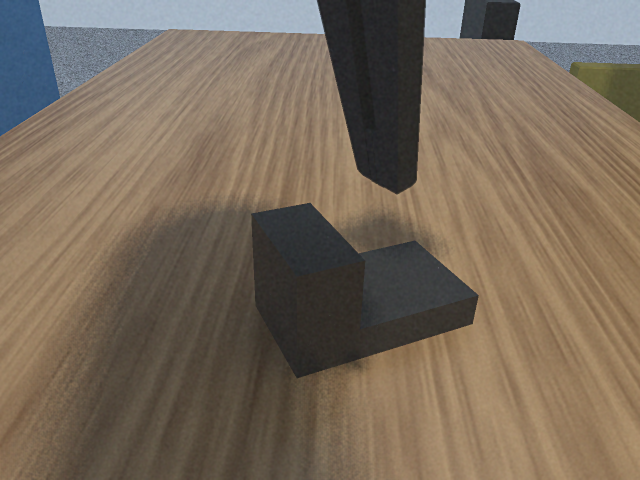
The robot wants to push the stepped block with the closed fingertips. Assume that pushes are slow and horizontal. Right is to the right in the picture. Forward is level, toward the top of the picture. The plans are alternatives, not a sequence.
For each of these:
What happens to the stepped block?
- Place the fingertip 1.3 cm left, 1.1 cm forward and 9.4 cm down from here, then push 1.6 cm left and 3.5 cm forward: It slides, and turns clockwise by about 20° (seen from above).
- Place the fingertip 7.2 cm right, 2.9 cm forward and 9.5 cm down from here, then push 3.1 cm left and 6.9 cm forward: It slides, and turns counterclockwise by about 30° (seen from above).
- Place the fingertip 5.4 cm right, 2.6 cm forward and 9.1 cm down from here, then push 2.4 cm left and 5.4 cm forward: It slides, and turns counterclockwise by about 25° (seen from above).
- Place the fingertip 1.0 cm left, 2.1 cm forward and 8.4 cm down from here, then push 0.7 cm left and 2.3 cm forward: It slides, and turns clockwise by about 15° (seen from above).
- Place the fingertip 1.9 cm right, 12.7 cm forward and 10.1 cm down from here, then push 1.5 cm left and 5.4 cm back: It slides, and turns clockwise by about 35° (seen from above).
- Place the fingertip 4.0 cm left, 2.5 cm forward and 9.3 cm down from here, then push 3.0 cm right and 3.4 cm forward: It slides, and turns counterclockwise by about 10° (seen from above).
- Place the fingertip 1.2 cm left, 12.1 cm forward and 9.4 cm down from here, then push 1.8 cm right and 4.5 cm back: It slides, and turns clockwise by about 25° (seen from above).
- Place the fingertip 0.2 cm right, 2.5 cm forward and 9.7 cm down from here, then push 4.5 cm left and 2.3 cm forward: It slides, and turns clockwise by about 30° (seen from above).
